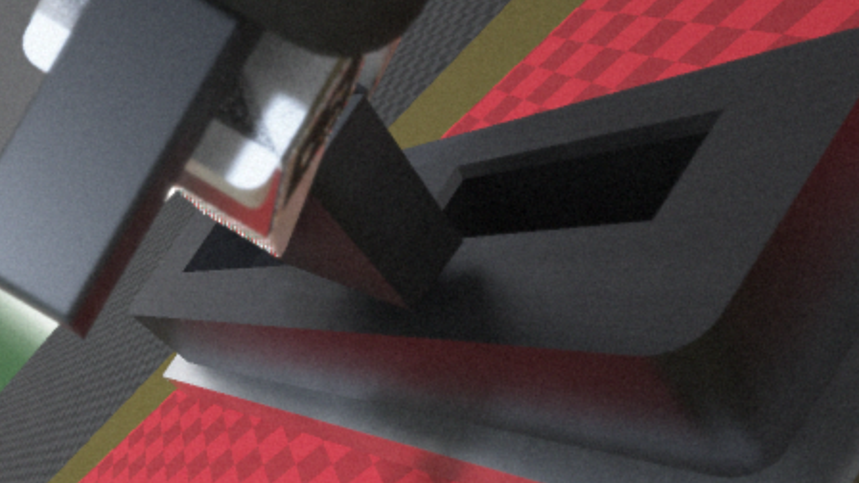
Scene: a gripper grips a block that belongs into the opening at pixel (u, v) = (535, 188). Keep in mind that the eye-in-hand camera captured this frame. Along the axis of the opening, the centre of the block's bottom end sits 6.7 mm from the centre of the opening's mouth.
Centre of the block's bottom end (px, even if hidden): [357, 253]
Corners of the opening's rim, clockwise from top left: [458, 172], [703, 121], [646, 211], [416, 235]
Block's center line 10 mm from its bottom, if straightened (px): [328, 220]
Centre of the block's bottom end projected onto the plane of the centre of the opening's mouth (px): [376, 274]
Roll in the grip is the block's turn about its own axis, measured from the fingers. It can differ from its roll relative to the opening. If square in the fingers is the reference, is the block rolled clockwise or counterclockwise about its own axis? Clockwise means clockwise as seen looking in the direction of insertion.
Clockwise
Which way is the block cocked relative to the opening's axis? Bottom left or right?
Left
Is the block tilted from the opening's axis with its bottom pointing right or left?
Left
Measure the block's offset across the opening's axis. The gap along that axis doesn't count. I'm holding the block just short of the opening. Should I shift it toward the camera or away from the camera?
I should shift it toward the camera.
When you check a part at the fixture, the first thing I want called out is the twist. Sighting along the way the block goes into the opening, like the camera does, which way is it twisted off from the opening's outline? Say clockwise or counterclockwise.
clockwise
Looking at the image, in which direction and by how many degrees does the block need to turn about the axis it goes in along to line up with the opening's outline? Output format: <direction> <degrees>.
counterclockwise 9
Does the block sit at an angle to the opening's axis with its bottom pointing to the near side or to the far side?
Far side
